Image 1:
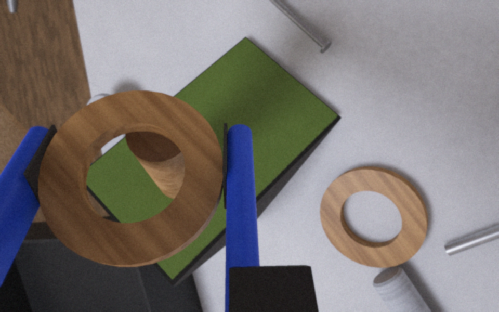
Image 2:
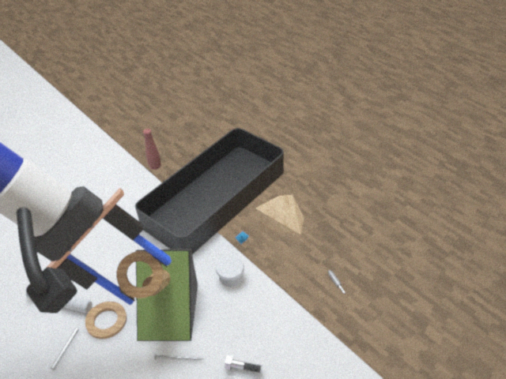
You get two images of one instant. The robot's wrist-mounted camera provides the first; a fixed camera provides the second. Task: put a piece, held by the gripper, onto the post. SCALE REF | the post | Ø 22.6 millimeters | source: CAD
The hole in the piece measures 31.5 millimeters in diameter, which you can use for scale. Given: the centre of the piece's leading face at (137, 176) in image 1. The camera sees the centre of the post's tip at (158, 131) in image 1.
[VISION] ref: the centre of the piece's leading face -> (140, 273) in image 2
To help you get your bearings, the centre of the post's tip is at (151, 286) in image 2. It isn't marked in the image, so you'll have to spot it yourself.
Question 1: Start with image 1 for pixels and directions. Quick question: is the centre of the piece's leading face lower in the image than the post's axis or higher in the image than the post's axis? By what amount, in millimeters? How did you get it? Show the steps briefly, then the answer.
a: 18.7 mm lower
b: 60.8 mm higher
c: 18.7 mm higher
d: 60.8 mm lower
Leading end at (137, 176), post at (158, 131)
Gap along the axis ≈ 7.5 mm
Pushed straight on, it lands at (143, 183)
Its miss has a component of 52.2 px down in the image
Scale that way ≈ 2.79 px/mm
Offset = 52.2 / 2.79 = 18.7 mm
Answer: a

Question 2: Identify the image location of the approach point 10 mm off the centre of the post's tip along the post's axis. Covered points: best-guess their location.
(151, 119)

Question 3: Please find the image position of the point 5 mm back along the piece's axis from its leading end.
(133, 171)

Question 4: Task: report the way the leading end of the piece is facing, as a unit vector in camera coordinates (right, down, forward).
[-0.02, 0.36, 0.93]

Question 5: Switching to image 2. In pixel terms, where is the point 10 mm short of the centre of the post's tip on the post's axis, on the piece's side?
(149, 287)

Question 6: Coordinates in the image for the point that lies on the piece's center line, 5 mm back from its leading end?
(139, 274)

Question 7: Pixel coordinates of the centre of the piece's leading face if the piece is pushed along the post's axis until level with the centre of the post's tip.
(142, 272)
